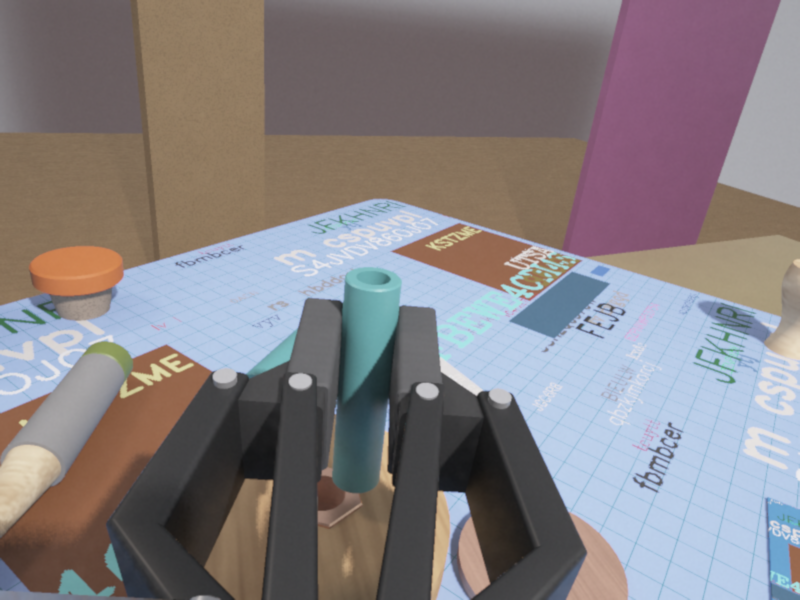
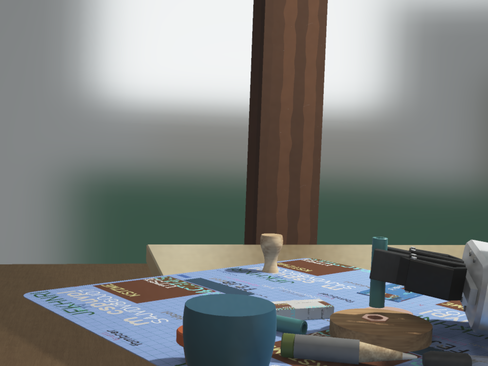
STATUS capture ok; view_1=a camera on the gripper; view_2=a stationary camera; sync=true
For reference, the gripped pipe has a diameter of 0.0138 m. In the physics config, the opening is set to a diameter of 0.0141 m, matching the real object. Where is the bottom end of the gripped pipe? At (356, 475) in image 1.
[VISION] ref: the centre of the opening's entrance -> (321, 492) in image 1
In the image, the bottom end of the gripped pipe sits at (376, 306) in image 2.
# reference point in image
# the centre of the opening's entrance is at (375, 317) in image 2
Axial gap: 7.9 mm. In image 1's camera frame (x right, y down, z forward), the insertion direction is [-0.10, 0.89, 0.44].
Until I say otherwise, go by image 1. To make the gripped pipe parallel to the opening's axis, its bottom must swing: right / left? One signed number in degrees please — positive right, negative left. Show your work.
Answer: Bottom at (356, 475)
50 mm back along its center line: (369, 323)
If it were straight, that would be at (369, 323)
The difference has a component of 0.0 px left
At about 4.0 px/mm, that's 0.0 / 4.0 = 0.0 mm
Its top leans asin(0.0 / 50) = 0° that way
Final answer: 0
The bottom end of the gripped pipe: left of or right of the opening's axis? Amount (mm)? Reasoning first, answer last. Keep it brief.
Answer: Bottom at (356, 475), opening at (321, 492)
Gap along the axis ≈ 7.9 mm
Pushed straight in, it lands at (354, 496)
Its miss has a component of 32.5 px right
Scale that way ≈ 3.41 px/mm
Offset = 32.5 / 3.41 = 9.5 mm
Final answer: 9.5 mm right
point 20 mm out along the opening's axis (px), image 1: (324, 439)
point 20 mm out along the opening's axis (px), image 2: (376, 295)
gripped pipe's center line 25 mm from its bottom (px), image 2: (378, 279)
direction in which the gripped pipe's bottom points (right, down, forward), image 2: [-0.04, 1.00, 0.06]
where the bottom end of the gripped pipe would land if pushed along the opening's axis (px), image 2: (376, 314)
